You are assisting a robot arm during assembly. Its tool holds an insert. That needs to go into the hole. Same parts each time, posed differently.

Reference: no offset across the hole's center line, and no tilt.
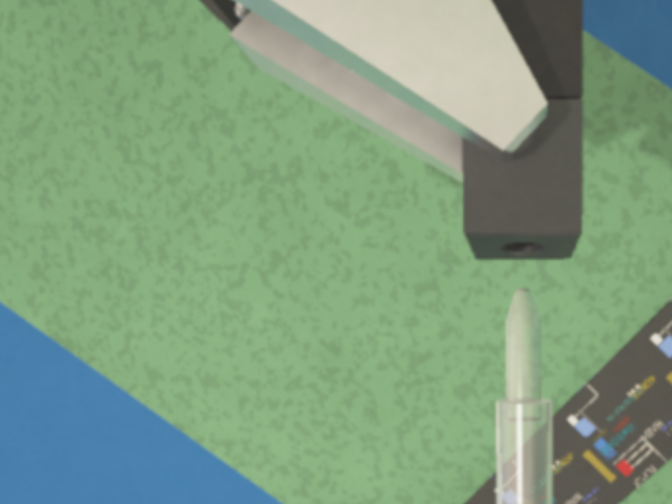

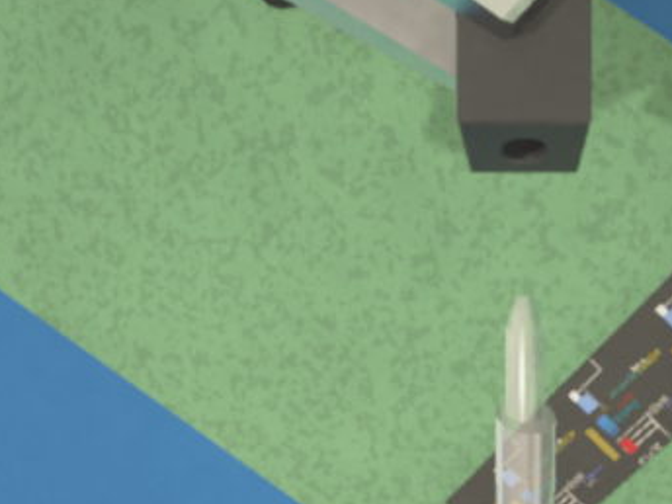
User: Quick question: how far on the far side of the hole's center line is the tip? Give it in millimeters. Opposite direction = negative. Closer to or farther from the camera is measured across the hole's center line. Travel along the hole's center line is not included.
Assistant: -0.2
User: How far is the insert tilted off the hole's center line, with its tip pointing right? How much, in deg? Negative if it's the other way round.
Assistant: 0
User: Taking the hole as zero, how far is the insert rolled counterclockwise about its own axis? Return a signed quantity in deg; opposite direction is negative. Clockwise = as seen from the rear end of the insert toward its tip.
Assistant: -5
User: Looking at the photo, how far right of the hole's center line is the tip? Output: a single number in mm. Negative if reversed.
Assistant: 0.0
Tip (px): [525, 296]
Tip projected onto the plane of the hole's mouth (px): [524, 151]

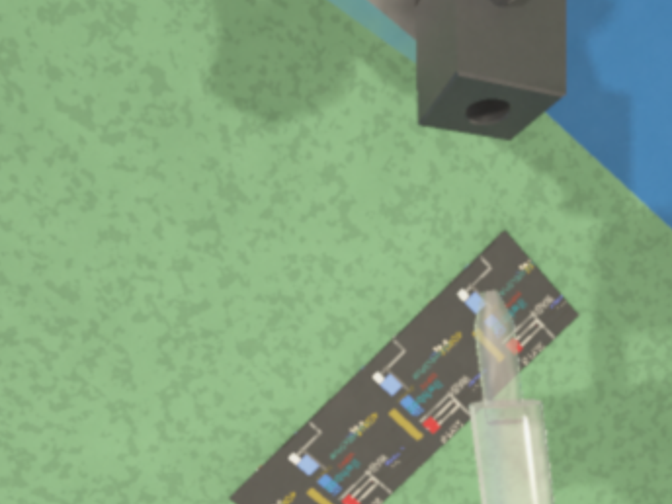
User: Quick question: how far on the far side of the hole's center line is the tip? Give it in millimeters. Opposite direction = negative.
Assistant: -1.4
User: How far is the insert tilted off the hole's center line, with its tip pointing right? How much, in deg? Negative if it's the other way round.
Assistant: -7
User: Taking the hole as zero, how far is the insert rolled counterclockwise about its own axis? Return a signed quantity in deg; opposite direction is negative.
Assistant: -1
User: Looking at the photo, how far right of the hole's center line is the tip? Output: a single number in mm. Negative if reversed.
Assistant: 0.1
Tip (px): [489, 292]
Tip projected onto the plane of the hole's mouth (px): [488, 108]

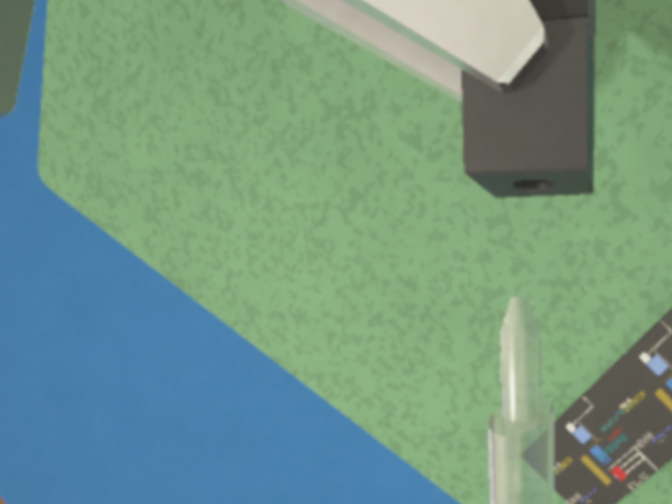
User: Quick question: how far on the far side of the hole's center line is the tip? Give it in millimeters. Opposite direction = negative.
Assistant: -8.5
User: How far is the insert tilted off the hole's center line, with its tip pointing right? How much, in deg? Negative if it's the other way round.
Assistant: 0
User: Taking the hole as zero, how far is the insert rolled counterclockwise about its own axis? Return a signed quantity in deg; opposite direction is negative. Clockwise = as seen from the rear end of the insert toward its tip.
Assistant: 4
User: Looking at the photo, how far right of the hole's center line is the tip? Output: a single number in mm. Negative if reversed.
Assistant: -2.3
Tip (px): [519, 296]
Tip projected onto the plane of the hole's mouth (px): [518, 174]

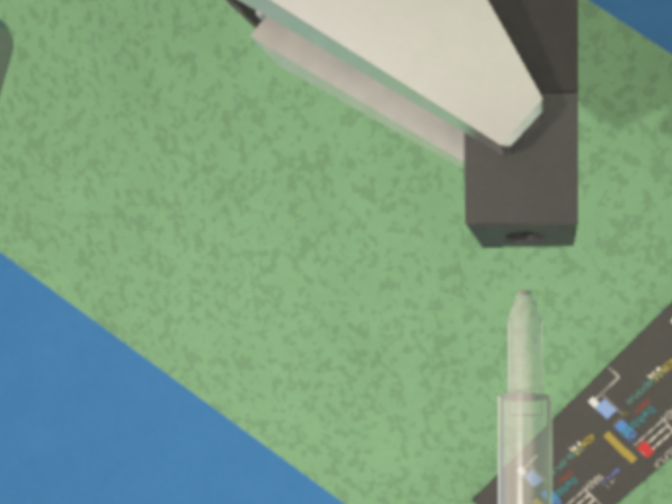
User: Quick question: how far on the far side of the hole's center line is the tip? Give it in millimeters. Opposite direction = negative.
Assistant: 0.0
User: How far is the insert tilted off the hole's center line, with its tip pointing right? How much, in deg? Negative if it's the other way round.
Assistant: 0
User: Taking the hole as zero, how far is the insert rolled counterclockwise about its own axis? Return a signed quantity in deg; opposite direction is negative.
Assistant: -3
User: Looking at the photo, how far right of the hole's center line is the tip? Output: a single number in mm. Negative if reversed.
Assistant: 0.0
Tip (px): [524, 292]
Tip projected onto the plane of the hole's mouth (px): [524, 237]

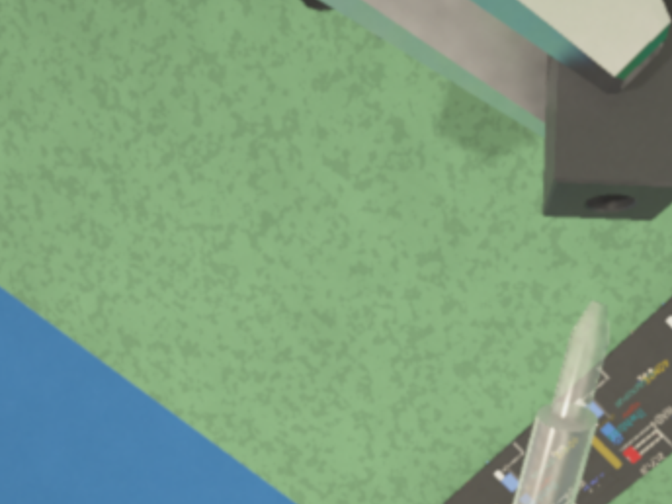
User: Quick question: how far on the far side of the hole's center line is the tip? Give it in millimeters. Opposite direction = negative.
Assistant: 6.2
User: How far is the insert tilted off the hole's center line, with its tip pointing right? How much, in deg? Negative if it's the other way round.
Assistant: 13
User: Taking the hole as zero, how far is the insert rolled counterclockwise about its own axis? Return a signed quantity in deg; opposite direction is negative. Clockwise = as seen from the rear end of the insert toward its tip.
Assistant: 17
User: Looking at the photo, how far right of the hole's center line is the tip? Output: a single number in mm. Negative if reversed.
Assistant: -0.9
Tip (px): [599, 302]
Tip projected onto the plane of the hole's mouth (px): [603, 214]

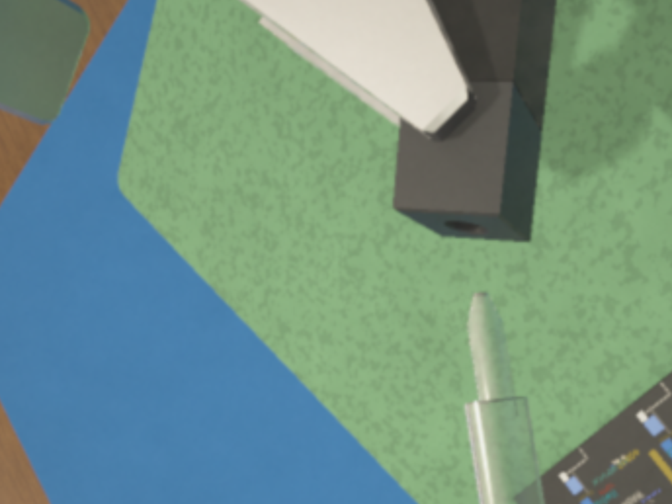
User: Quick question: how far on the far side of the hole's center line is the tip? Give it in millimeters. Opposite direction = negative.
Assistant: -1.2
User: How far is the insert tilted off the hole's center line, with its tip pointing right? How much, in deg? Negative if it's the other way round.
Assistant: -14
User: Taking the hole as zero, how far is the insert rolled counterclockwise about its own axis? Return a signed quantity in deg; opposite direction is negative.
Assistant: 0
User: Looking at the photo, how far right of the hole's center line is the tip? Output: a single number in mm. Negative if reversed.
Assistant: 3.4
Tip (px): [481, 294]
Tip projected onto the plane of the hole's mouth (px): [487, 229]
